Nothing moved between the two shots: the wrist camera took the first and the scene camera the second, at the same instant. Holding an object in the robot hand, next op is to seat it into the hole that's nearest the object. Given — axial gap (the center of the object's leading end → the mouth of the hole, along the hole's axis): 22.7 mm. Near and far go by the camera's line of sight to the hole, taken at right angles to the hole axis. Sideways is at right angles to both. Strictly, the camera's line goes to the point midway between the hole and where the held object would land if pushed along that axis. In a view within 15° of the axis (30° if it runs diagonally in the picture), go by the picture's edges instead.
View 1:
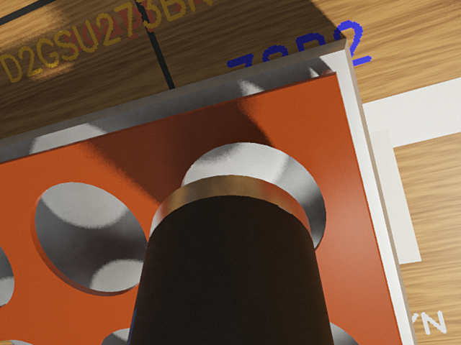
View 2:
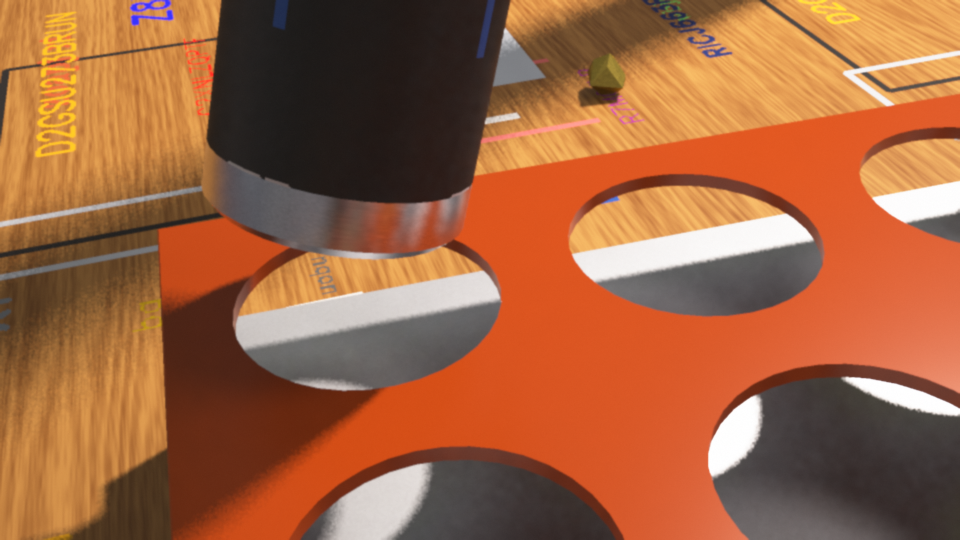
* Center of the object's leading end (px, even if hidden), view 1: (230, 234)
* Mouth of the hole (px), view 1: (249, 213)
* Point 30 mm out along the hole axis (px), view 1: (228, 258)
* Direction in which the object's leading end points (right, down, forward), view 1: [0.00, -0.58, 0.81]
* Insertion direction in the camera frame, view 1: [0.25, -0.38, 0.89]
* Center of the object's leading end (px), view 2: (333, 210)
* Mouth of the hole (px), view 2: (368, 299)
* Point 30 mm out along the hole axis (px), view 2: (352, 173)
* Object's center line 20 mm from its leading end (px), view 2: (349, 109)
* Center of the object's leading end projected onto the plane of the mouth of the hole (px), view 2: (346, 303)
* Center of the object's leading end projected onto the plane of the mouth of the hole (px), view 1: (246, 202)
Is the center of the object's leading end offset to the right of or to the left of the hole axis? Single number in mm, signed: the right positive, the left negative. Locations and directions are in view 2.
-4
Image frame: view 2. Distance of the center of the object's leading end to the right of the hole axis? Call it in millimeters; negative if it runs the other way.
-4
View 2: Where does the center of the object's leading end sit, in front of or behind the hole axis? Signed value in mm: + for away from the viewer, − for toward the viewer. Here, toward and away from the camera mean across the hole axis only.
0
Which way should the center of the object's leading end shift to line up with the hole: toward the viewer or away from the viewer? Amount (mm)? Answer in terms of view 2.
0 mm
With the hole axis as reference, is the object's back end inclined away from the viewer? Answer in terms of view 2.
Yes
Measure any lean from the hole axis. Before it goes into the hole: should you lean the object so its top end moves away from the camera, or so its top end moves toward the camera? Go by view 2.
toward
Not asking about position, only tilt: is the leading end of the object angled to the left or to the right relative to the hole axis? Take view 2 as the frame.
Left
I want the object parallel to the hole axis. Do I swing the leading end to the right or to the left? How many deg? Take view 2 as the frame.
15° right
